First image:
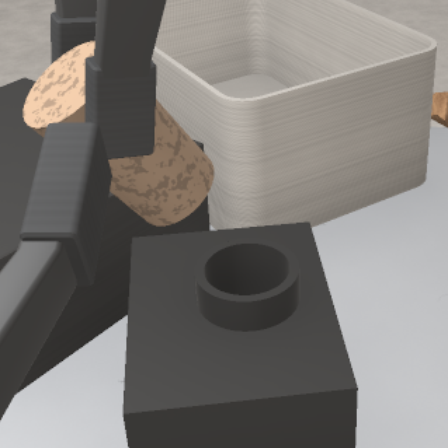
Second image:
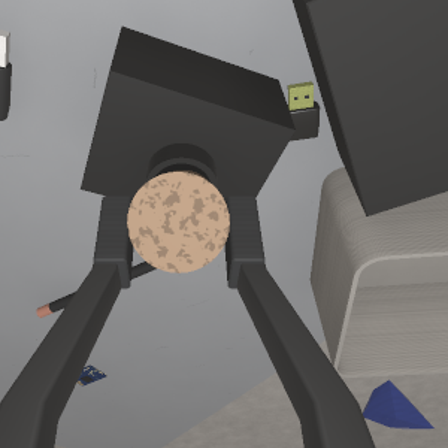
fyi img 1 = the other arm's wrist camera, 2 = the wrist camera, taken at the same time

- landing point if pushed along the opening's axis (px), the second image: (183, 151)
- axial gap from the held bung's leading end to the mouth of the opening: 33.2 mm
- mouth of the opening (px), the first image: (247, 268)

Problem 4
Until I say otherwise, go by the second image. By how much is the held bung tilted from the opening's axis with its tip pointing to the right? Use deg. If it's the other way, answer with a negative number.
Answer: +2

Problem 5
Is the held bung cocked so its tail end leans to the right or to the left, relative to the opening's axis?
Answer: left
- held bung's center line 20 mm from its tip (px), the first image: (132, 145)
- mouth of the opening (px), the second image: (181, 187)
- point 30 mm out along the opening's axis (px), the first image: (242, 183)
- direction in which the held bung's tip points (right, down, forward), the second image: [0.04, -0.16, 0.99]
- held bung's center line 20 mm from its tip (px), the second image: (181, 210)
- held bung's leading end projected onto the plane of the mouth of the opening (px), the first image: (187, 285)
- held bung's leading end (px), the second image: (183, 203)

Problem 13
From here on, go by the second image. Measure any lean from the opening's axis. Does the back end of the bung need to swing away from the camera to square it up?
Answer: Yes
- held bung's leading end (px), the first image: (177, 188)
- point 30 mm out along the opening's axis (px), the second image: (181, 235)

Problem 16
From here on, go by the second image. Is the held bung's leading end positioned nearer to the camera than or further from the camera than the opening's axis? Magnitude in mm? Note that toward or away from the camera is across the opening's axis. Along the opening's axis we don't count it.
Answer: 19.0 mm nearer

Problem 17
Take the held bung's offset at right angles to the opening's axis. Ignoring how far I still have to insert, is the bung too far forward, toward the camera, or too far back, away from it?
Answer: It's too far forward.

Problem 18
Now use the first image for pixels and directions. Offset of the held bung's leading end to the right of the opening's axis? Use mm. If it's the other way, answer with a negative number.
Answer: -18.1

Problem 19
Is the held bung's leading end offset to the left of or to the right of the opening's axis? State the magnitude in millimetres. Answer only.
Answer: 18.1 mm left
